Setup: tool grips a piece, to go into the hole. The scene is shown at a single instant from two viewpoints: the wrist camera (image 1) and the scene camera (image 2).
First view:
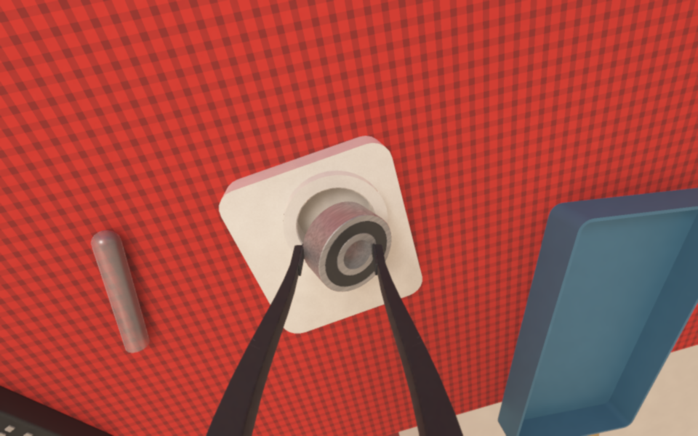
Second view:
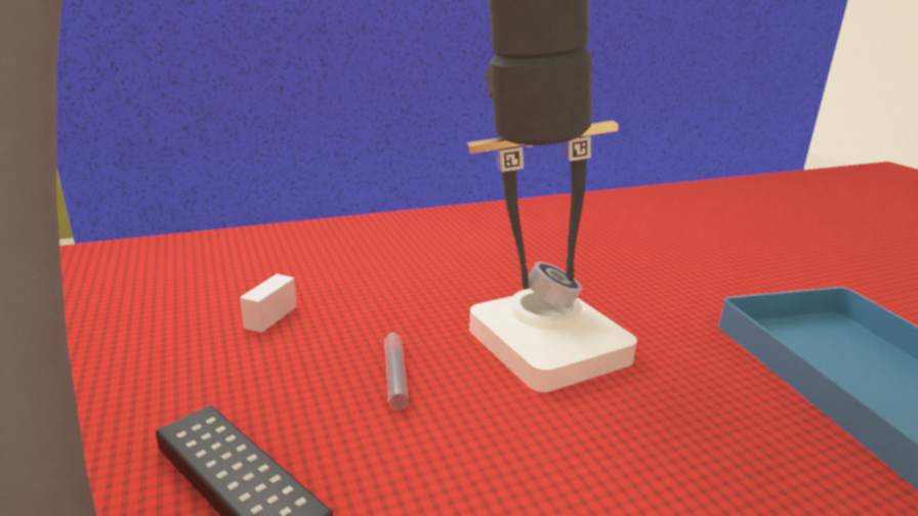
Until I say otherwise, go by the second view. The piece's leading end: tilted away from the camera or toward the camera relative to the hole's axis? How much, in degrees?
toward, 6°
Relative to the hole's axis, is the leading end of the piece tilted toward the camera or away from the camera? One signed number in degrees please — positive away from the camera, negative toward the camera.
-6
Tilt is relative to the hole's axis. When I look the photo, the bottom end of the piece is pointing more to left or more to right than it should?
left
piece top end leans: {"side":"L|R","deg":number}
{"side":"R","deg":23}
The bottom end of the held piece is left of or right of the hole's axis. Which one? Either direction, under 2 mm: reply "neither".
neither
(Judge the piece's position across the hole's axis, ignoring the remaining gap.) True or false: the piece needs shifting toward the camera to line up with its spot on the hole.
False
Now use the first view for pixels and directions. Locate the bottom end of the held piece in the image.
(339, 239)
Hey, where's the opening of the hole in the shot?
(336, 225)
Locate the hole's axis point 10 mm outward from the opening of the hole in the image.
(339, 234)
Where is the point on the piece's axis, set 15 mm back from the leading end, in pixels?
(355, 252)
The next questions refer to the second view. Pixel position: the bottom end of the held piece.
(548, 292)
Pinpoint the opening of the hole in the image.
(546, 303)
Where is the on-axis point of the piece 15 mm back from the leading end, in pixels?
(557, 278)
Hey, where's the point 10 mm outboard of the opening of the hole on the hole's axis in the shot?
(547, 293)
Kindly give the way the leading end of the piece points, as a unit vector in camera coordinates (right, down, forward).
[-0.44, 0.84, 0.33]
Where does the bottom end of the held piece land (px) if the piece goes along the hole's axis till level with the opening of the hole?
(547, 304)
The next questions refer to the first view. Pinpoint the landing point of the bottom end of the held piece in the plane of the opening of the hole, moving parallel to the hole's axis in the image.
(337, 229)
